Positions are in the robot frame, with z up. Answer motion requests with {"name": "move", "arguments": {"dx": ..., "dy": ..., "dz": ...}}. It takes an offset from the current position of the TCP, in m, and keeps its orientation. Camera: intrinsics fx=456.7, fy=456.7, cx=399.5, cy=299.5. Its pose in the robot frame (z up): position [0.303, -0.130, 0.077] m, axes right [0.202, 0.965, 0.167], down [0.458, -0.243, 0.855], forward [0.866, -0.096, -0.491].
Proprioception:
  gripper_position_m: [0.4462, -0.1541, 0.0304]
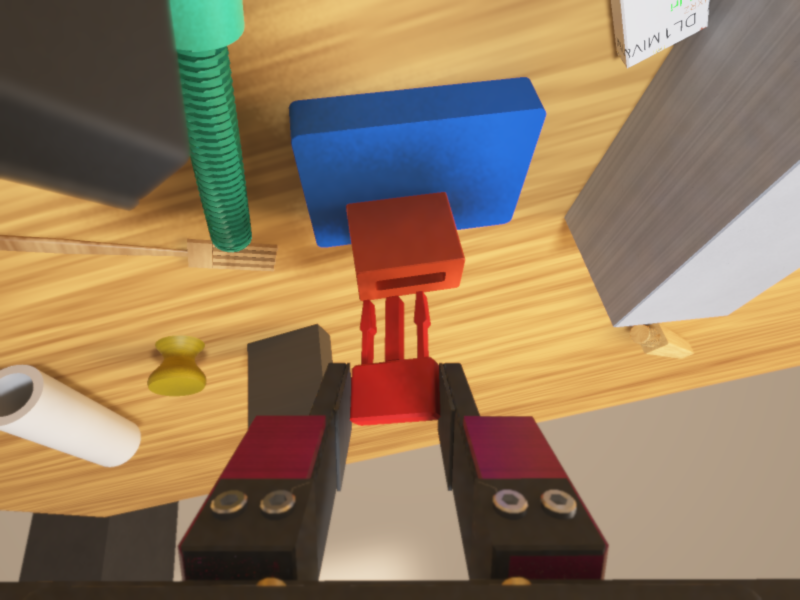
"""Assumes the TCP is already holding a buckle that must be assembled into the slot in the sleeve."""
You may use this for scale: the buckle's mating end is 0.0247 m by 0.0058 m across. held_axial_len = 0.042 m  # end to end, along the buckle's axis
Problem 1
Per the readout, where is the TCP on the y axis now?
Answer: -0.1541 m

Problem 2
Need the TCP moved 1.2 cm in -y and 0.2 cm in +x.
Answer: {"name": "move", "arguments": {"dx": 0.0020, "dy": -0.0120, "dz": 0.0000}}
